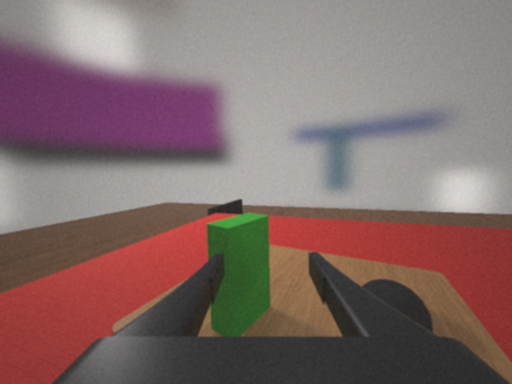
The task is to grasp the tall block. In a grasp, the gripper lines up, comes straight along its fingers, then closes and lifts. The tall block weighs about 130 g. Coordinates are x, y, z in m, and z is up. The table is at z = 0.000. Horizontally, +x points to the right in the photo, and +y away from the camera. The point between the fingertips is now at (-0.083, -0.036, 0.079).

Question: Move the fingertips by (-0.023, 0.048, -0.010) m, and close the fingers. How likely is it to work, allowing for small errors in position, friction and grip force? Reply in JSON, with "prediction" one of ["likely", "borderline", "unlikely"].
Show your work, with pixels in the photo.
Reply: Open fingertips: (207, 251) and (269, 250)
Their height above the table: 0.069 m
Way in: clear.
The fingers overlap it by 0.028 m from their tips.
Width at the pads: 0.040 m
Once gripped, the pads press on it about 5° from head-on.
Weight: about 130 g
Center of mass: (241, 269)
The pads can hold that.
Answer: {"prediction": "likely"}

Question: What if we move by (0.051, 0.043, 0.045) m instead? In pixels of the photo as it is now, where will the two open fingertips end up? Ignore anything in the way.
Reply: (287, 191) and (353, 190)

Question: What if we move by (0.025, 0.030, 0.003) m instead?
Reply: (259, 242) and (329, 241)

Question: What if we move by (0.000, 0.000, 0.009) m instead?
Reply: (223, 250) and (308, 249)

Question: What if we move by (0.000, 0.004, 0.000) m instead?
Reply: (225, 260) and (306, 259)

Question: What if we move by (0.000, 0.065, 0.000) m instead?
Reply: (234, 234) and (291, 233)

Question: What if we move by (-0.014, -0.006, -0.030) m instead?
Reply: (204, 309) and (289, 309)

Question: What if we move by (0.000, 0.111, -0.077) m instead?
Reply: (240, 281) and (285, 281)

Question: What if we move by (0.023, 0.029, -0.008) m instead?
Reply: (257, 255) and (326, 254)
